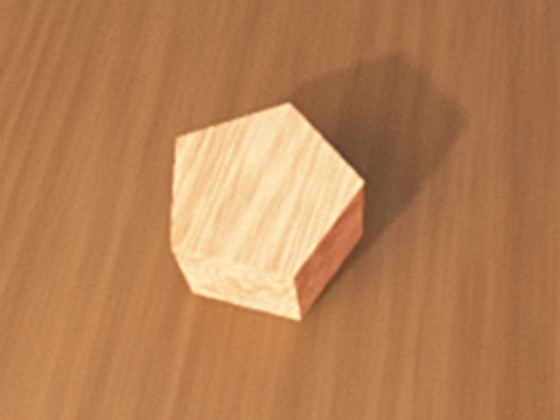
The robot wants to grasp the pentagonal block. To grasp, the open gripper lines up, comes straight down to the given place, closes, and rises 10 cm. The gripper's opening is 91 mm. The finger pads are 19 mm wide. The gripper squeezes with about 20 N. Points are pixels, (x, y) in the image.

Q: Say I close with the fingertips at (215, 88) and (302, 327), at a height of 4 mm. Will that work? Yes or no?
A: Yes
